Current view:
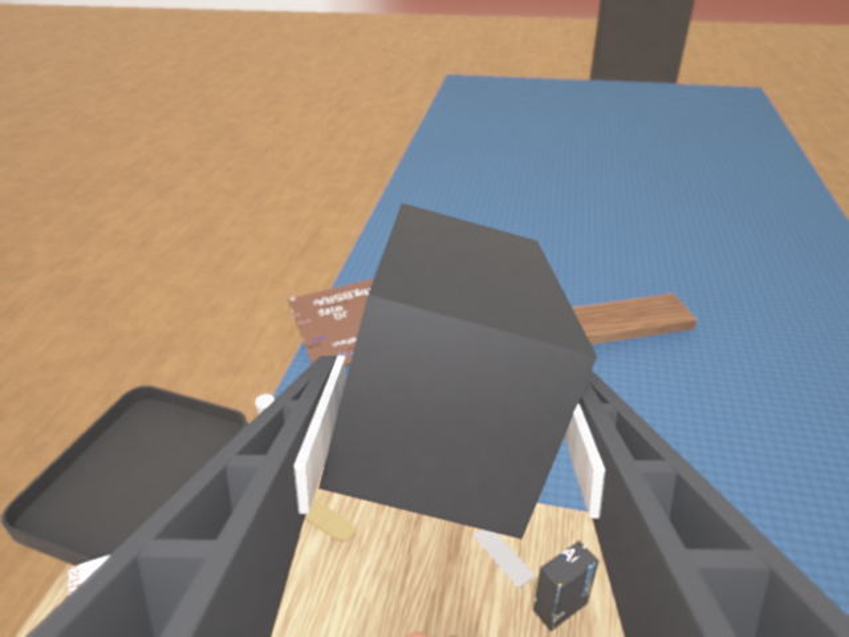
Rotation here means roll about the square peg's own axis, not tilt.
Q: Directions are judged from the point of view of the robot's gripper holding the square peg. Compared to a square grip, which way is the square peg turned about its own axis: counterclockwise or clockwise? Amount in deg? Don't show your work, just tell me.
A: 16 degrees clockwise
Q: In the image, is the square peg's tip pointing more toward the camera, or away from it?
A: away
